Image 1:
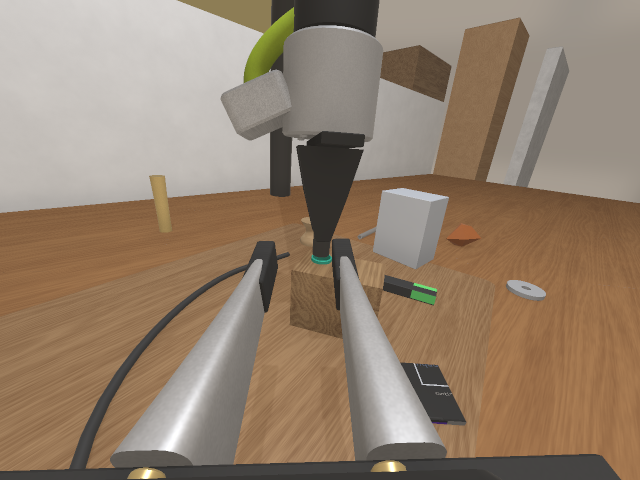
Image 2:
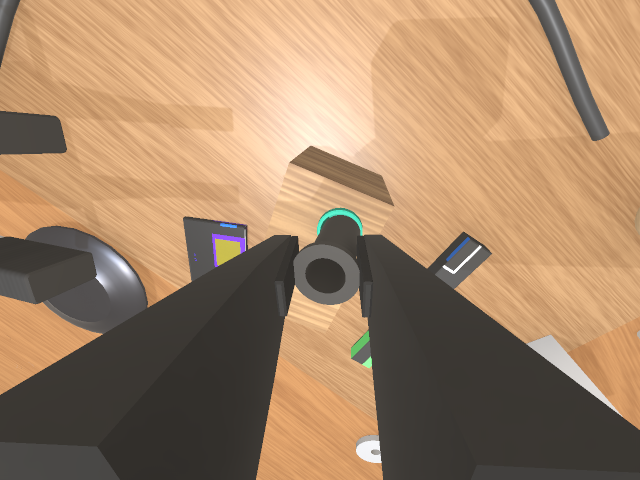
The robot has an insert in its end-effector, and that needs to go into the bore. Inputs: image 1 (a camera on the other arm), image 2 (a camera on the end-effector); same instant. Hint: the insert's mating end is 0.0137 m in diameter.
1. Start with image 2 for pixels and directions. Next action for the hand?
Tilt the insert's tail end 5.8° right, pivoting on its tip. Shift the insert 0.7 mm left and 1.0 mm away from the camera. Then slide it straight in.
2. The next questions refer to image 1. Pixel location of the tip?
(320, 253)
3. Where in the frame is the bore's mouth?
(321, 256)
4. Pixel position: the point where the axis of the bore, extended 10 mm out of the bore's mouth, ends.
(322, 245)
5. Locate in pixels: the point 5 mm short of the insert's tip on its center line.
(321, 247)
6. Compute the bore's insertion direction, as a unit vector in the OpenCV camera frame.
[-0.07, 0.93, 0.36]
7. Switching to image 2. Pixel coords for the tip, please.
(341, 233)
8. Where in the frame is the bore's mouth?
(339, 232)
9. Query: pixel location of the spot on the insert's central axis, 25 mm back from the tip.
(328, 268)
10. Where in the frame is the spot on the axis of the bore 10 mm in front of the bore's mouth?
(337, 244)
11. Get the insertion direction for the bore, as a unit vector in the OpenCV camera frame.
[0.11, -0.44, 0.89]
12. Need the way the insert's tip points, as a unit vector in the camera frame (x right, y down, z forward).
[0.21, -0.43, 0.88]
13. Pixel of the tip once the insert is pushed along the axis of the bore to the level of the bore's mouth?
(341, 230)
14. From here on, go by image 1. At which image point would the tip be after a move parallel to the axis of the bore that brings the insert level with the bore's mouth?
(320, 256)
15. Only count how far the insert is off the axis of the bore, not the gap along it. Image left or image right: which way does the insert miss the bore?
Image left
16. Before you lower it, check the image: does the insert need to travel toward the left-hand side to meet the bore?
No
